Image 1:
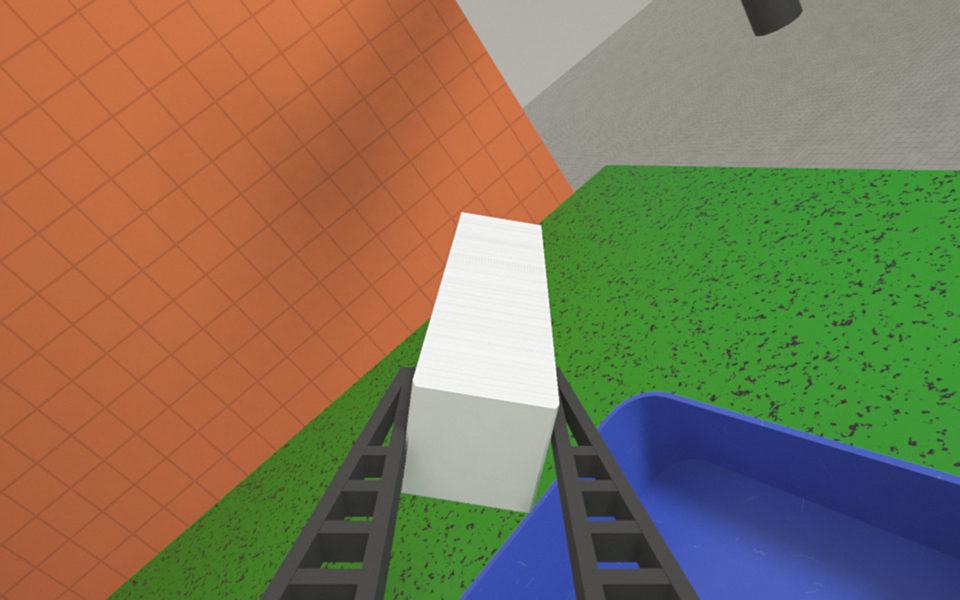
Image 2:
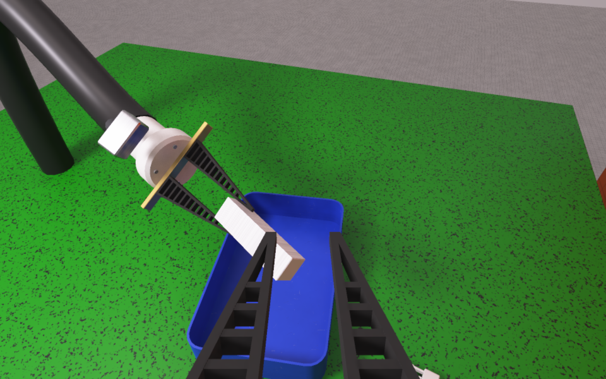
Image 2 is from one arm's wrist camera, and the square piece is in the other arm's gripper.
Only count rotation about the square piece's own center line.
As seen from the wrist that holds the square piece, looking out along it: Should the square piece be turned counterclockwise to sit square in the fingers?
yes
